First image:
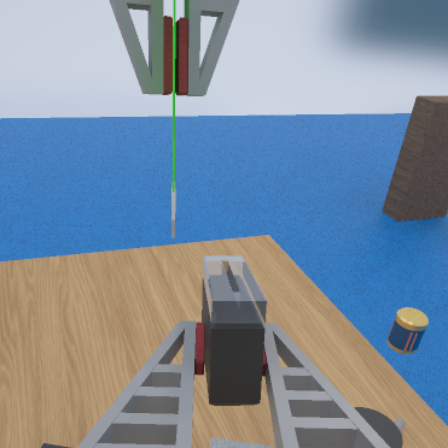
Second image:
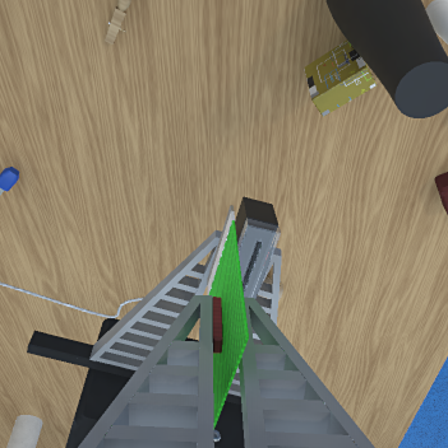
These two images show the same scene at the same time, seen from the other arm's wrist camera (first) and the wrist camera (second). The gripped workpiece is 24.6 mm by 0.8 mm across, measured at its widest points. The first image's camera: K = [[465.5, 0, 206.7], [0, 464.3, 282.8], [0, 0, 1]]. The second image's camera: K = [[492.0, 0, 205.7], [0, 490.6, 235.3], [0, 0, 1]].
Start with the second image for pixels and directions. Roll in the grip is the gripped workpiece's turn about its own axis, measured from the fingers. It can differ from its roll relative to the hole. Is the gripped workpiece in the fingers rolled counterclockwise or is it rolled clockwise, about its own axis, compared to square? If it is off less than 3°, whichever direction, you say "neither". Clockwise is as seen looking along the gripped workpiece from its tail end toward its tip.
Clockwise
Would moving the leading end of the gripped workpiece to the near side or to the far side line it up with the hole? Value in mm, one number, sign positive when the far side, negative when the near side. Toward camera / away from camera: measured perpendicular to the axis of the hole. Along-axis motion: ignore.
16.8
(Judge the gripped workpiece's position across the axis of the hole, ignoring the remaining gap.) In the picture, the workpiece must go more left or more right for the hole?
More right
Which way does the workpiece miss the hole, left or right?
left
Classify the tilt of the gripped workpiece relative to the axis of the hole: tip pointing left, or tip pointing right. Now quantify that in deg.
Left, 0.3°
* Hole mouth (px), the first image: (230, 273)
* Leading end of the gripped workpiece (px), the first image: (173, 227)
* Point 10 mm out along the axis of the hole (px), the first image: (231, 230)
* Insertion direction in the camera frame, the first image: [-0.02, 0.95, 0.30]
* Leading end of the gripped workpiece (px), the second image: (219, 243)
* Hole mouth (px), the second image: (247, 276)
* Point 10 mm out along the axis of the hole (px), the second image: (249, 294)
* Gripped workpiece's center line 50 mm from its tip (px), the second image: (226, 361)
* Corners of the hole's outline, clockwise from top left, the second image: (257, 241), (262, 242), (237, 309), (233, 308)
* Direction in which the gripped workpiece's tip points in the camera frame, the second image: [0.00, -0.45, 0.89]
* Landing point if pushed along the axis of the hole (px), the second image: (219, 231)
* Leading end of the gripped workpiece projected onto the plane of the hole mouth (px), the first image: (173, 259)
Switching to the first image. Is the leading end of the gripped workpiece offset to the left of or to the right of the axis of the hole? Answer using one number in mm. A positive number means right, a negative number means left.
-13.5
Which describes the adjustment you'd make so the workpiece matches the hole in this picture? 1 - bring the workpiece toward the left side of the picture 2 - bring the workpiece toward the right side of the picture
2
